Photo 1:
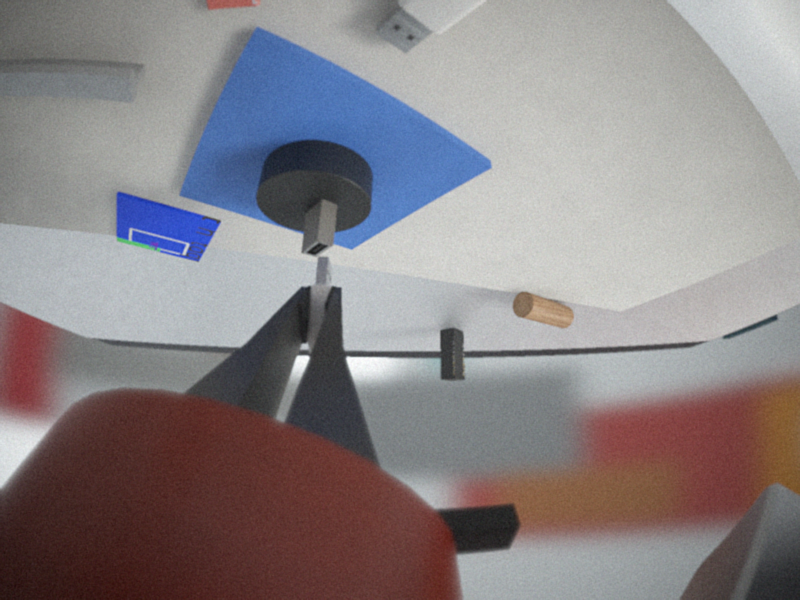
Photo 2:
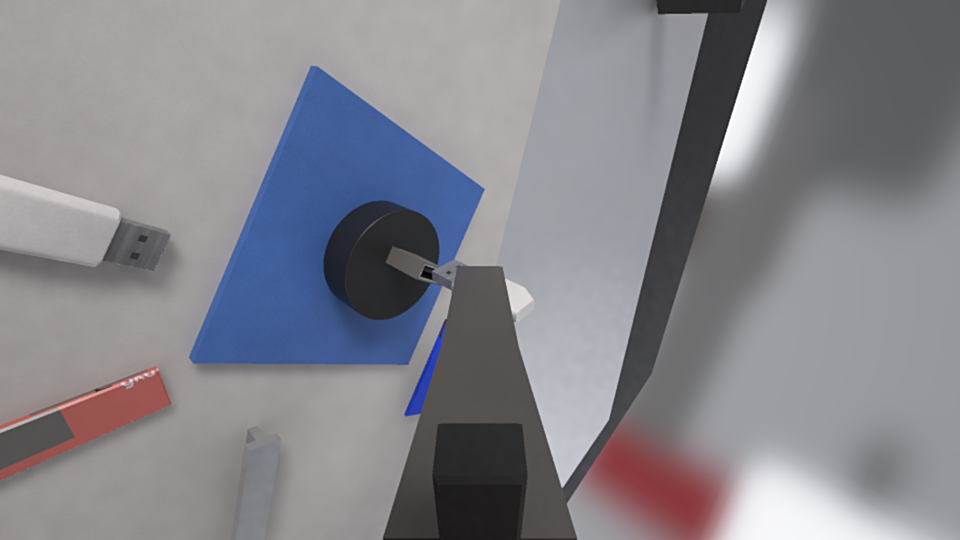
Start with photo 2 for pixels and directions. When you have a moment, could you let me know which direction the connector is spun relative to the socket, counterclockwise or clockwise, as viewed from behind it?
Counterclockwise
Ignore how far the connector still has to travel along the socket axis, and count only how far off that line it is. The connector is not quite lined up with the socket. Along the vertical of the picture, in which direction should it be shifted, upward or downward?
Downward
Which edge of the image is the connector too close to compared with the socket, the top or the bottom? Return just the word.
top
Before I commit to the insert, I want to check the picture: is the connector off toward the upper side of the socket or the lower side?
It's off toward the upper side in the picture.
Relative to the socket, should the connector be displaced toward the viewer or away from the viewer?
Away from the viewer
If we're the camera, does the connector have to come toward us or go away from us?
away from us
